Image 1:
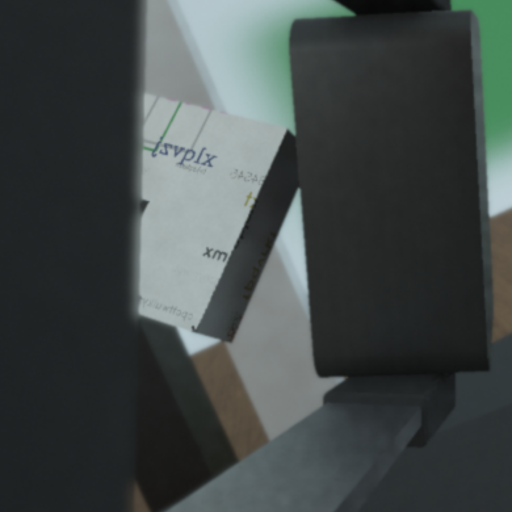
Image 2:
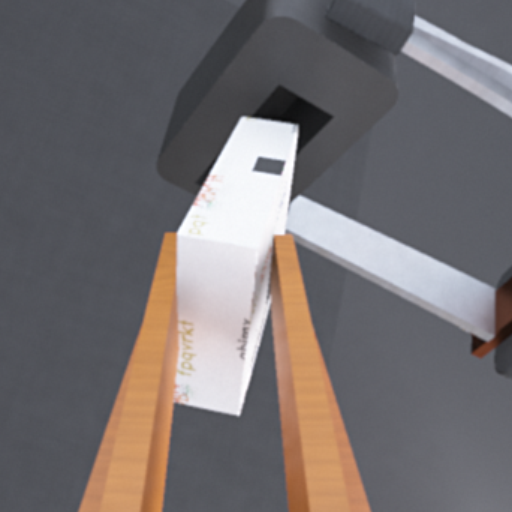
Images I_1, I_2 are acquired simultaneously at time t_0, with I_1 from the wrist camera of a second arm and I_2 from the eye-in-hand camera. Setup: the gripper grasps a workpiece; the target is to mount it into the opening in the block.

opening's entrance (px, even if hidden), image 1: (330, 222)
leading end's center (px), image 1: (260, 234)
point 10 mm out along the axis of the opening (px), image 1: (285, 224)
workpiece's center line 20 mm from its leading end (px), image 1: (182, 212)
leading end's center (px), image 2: (262, 194)
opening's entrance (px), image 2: (260, 151)
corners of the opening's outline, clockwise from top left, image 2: (279, 84), (334, 116), (244, 208), (194, 183)
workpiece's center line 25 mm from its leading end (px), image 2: (245, 240)
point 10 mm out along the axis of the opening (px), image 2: (256, 175)
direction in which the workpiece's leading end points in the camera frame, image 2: [0.19, -0.49, 0.85]
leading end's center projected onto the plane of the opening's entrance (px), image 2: (267, 159)
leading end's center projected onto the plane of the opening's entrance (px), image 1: (326, 231)

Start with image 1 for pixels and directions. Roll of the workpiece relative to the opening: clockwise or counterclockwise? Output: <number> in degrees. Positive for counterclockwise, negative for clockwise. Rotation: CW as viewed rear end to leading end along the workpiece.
30

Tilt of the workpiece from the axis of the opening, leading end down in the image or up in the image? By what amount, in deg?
16 deg down

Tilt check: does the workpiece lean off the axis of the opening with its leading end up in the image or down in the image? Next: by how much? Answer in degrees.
16 deg down

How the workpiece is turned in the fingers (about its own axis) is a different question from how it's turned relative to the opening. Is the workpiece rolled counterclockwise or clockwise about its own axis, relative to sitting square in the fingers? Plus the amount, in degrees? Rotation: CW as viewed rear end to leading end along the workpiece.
3 deg clockwise

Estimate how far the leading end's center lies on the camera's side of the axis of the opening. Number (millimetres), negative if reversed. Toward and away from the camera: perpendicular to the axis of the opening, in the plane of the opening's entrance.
3

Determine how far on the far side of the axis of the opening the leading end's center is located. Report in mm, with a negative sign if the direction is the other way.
-3

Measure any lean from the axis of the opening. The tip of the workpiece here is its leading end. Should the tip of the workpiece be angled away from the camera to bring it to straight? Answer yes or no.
yes

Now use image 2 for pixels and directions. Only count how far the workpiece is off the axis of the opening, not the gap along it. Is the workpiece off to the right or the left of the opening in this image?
The right

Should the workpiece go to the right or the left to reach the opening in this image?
The left
